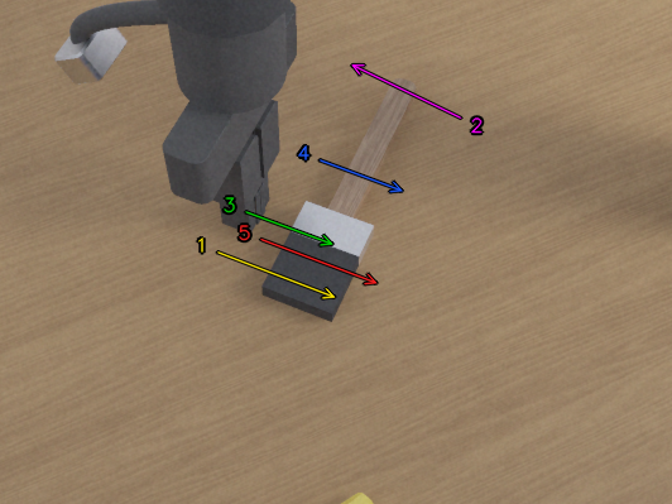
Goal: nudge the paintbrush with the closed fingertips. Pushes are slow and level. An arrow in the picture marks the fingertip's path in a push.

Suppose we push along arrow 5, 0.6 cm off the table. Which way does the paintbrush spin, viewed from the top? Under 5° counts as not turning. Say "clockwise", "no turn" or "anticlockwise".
anticlockwise
